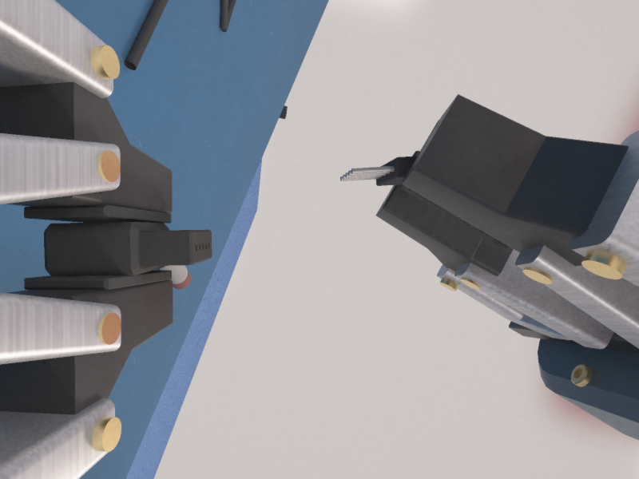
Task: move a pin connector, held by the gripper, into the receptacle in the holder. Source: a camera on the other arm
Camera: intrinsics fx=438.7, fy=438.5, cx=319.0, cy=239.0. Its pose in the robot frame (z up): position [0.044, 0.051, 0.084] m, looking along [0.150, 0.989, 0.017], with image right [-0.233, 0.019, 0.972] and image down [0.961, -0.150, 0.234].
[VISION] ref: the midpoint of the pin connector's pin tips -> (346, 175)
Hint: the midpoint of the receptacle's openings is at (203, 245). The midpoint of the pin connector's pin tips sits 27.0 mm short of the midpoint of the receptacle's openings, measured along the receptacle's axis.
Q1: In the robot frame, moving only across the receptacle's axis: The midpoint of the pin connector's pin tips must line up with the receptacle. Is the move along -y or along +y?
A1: -y
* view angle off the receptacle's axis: 77°
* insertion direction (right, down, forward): [-1.00, 0.02, -0.03]
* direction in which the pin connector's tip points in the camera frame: [-0.99, 0.08, -0.15]
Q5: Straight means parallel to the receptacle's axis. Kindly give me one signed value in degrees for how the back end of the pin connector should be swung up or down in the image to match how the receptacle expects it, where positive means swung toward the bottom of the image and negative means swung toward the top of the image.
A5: +3°
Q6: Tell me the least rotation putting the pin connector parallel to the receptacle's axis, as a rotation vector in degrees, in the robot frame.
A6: [7, 3, 2]
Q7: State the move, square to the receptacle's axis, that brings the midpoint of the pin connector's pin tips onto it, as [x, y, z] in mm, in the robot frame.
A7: [12.2, -2.4, 3.2]
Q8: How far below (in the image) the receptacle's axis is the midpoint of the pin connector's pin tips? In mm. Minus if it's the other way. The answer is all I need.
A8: -12.8
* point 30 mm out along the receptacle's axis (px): (363, 242)
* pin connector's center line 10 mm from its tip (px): (396, 172)
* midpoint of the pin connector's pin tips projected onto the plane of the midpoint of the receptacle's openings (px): (202, 177)
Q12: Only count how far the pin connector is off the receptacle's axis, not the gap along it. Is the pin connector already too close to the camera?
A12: No
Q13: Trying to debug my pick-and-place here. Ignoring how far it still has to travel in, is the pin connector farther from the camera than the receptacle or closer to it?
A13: Farther
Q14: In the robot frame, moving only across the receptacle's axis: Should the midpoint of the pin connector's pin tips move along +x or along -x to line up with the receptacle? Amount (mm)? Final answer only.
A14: 12.2 mm +x
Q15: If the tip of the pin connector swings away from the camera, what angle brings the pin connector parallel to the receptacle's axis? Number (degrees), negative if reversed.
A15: 7
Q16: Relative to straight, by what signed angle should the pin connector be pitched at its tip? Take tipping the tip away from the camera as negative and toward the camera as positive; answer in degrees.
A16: -7°
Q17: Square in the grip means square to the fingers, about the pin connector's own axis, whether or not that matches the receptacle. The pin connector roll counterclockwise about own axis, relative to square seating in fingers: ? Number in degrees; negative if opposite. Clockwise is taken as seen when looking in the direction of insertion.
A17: 9
